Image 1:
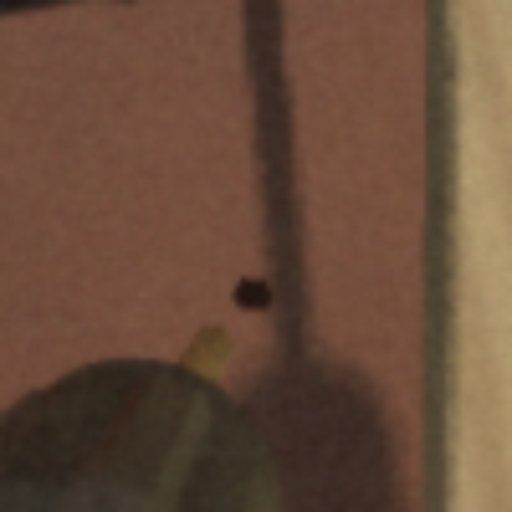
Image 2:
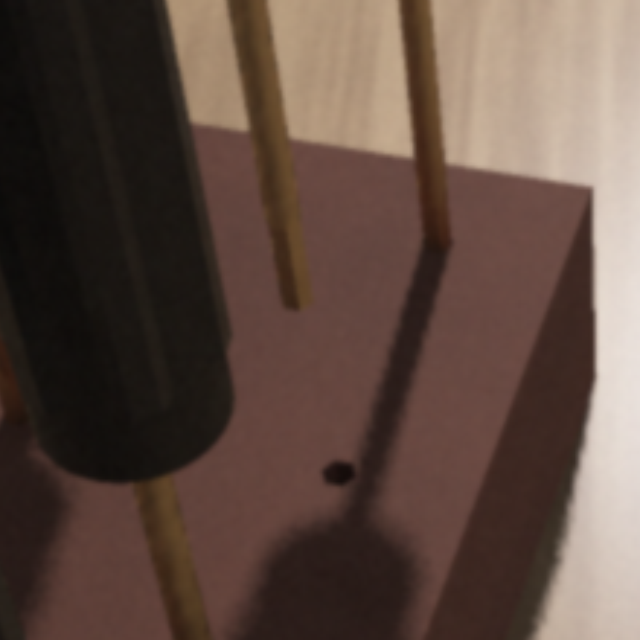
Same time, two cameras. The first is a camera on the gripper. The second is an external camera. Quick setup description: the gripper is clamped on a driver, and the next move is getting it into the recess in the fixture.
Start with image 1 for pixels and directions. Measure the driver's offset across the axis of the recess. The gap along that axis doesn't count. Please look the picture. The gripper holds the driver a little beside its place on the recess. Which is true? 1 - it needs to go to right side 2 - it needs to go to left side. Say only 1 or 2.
1

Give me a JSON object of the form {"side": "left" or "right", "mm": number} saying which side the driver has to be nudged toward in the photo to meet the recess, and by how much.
{"side": "right", "mm": 1.3}

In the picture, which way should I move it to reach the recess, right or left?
right
